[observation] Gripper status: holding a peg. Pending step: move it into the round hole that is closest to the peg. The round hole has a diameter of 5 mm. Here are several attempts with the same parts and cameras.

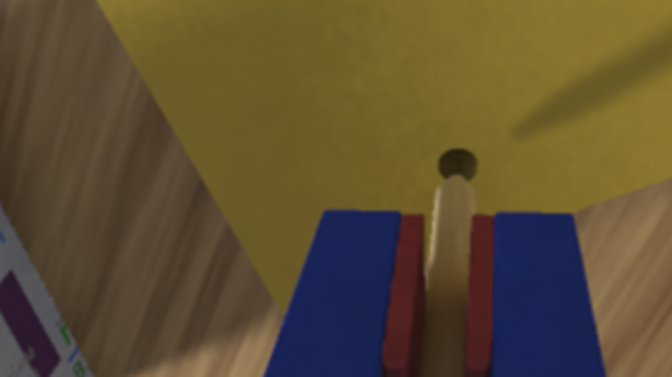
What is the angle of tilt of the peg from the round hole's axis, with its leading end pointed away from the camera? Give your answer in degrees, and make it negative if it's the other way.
0
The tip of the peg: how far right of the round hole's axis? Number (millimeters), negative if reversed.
0.0
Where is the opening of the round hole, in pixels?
(458, 165)

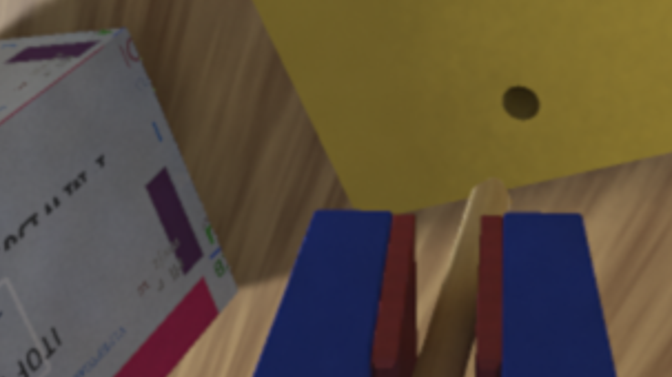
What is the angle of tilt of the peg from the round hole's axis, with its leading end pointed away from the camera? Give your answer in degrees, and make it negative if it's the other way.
2
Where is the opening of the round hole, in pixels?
(520, 103)

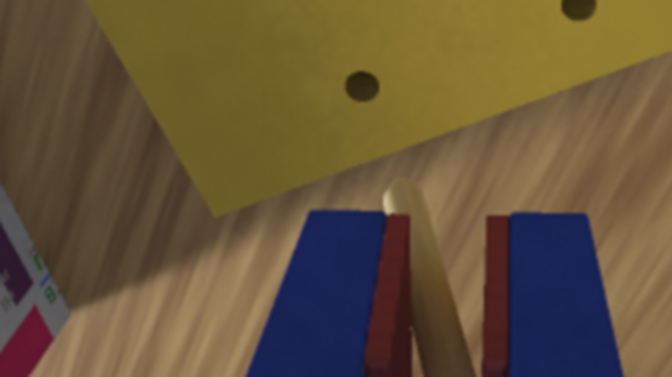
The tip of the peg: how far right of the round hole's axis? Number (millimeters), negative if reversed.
7.2
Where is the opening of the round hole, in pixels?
(362, 86)

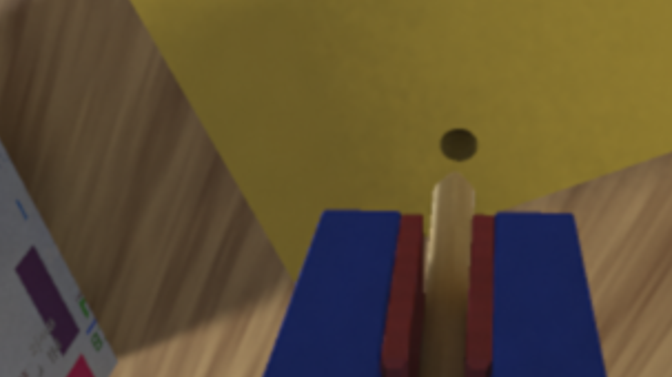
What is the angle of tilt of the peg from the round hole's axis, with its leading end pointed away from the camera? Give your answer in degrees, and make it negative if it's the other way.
-1
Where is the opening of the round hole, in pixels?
(459, 145)
